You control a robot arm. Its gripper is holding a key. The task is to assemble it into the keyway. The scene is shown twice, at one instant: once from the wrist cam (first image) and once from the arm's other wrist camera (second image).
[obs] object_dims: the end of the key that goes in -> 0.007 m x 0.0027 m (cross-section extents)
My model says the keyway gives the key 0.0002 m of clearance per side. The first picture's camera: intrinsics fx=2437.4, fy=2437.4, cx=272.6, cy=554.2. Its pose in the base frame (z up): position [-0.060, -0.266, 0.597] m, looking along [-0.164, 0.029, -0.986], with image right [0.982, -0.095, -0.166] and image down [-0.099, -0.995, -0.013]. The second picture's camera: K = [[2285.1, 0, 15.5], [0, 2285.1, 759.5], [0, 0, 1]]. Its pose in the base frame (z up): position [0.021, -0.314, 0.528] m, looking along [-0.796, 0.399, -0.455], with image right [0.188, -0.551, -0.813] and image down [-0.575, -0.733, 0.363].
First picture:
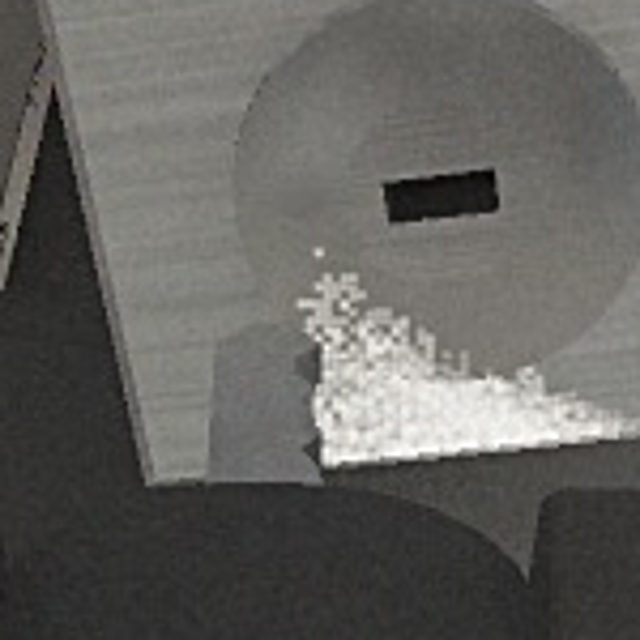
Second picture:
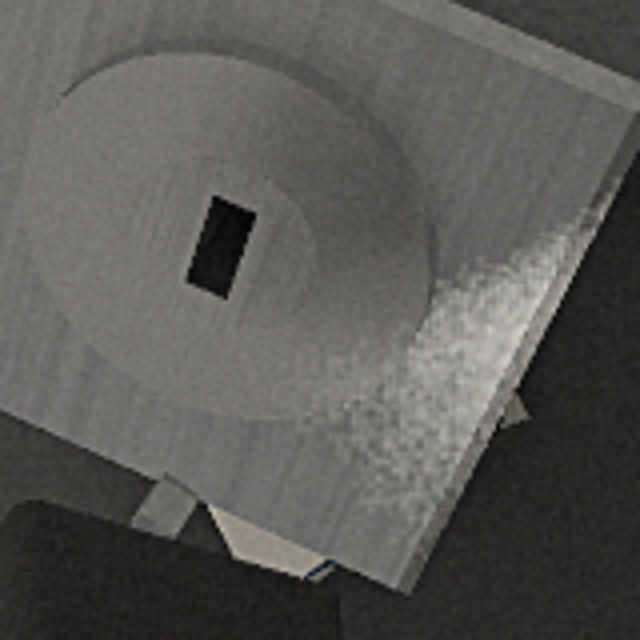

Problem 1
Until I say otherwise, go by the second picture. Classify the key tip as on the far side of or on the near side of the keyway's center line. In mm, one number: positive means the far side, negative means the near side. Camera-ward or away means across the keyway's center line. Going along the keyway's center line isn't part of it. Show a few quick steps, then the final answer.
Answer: The second picture: tip at (174, 492), keyway at (220, 248)
The first picture: tip at (272, 341), keyway at (441, 196)
Let g be the gap along the axis, d the offset away from the second picture's camera, and s the offset to the right in the second picture
s ≈ 5.2 mm
In the second picture it looks 14.6 mm out along the axis: 0.64 g + 0.77 d - 0.02 s = 14.6
In the first picture it looks -9.9 mm across the axis (right is positive): -1.0 d + 0.07 s = -9.9
Solving: g = 10.6 mm, d = 10.3 mm
So: 10.3

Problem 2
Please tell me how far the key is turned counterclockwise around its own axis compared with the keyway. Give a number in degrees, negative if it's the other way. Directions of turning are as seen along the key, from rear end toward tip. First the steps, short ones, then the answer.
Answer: Across its tip, its midline runs from (156, 481) to (191, 503)
Matched to the keyway, that would run from (155, 484) to (193, 501)
So it's rolled about 11° clockwise
So: -11
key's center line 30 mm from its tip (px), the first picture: (267, 595)
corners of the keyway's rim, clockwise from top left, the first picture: (381, 182), (494, 167), (500, 211), (388, 224)
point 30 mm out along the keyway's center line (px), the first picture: (424, 415)
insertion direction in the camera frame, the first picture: [0.09, -0.52, 0.85]
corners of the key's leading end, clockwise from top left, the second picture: (163, 471), (199, 493), (184, 513), (150, 491)
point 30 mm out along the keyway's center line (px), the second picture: (38, 552)
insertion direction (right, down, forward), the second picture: [0.39, -0.70, 0.60]
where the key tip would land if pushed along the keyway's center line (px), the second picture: (229, 392)
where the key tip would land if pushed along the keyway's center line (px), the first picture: (286, 269)

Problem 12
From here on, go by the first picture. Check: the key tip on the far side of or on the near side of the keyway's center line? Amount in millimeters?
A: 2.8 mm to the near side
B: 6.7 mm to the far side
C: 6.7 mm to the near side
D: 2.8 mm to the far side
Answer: B

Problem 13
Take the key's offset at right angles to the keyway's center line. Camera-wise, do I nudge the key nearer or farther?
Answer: nearer

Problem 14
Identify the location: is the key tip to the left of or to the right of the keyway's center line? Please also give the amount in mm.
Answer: left, 9.4 mm

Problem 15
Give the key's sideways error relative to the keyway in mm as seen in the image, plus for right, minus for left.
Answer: -9.4 mm
